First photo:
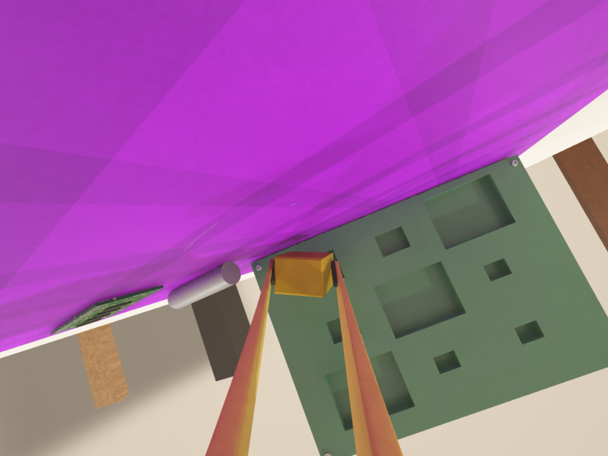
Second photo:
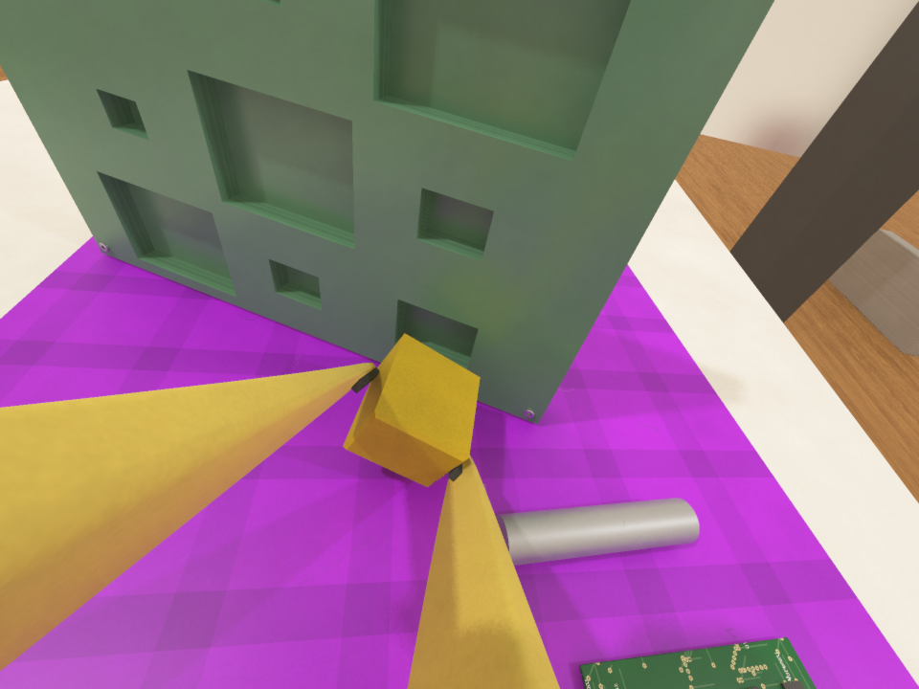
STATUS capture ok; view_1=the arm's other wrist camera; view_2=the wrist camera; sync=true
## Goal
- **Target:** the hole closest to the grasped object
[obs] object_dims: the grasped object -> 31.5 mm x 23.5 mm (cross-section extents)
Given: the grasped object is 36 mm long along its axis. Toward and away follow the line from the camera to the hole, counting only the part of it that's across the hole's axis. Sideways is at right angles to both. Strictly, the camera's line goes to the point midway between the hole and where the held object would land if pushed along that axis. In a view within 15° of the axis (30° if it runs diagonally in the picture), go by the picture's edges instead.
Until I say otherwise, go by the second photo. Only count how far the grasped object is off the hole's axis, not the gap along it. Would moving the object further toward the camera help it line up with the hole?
Yes

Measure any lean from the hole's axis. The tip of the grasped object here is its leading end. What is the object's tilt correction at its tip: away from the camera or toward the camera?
The tip needs 5° toward the camera.

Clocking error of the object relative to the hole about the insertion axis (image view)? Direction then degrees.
CW 23 deg

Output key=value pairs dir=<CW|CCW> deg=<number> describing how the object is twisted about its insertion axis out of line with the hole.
dir=CW deg=23

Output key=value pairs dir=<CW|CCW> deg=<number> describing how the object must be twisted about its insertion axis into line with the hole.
dir=CCW deg=23

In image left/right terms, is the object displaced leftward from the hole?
No

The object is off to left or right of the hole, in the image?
Right

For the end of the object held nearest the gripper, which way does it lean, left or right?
right

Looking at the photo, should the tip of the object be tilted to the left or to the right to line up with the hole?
To the right.
